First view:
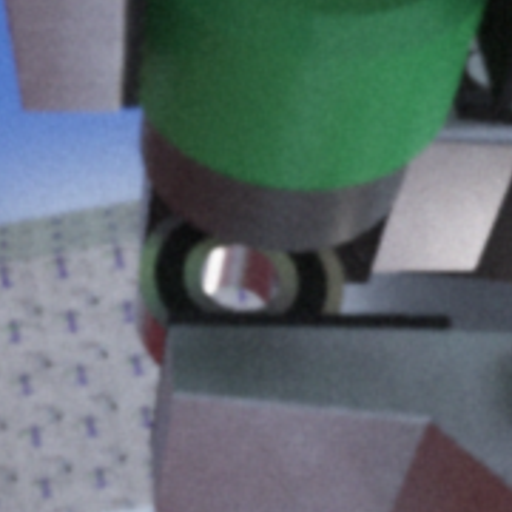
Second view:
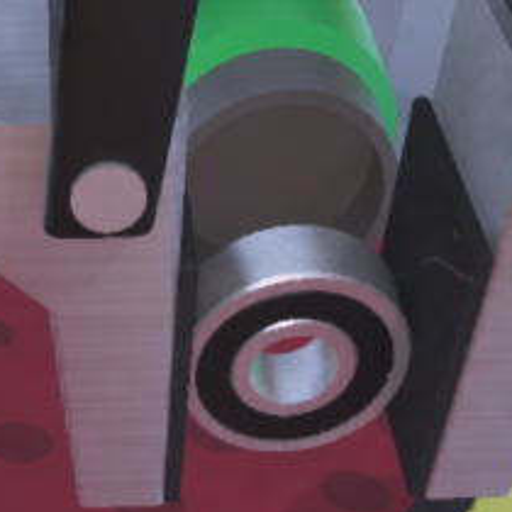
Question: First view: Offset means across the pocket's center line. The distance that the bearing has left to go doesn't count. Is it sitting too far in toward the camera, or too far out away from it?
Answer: Too far in toward the camera
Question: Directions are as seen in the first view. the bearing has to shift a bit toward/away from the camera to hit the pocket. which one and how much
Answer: away, 1.5 mm
